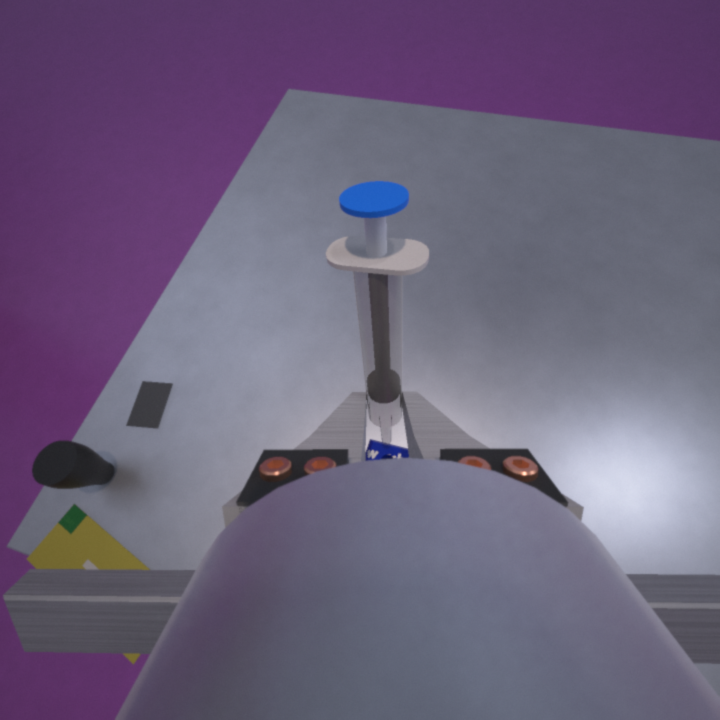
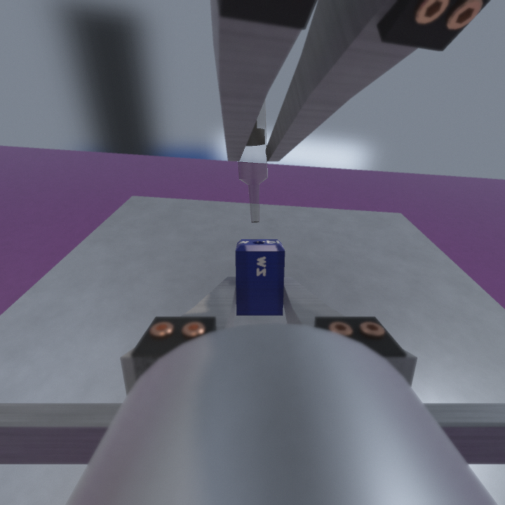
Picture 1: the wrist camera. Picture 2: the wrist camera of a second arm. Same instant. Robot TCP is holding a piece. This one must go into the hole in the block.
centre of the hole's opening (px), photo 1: [387, 460]
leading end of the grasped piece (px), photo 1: [386, 440]
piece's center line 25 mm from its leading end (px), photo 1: [384, 407]
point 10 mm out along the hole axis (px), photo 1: [387, 449]
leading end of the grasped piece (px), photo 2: [255, 222]
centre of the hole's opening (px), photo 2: [258, 242]
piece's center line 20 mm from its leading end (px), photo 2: [253, 180]
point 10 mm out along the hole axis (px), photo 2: [258, 222]
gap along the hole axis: 9.7 mm
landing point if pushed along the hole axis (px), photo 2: [255, 240]
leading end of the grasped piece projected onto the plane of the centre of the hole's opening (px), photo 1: [386, 451]
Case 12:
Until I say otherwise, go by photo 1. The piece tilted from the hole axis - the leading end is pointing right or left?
right
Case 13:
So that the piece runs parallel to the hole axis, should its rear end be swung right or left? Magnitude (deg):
3° right
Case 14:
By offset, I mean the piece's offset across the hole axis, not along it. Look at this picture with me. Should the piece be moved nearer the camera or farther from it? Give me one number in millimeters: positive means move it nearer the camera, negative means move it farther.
+4.6 mm
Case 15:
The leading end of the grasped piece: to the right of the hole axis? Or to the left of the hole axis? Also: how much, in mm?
0.7 mm left
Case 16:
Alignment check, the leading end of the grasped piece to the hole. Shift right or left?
right
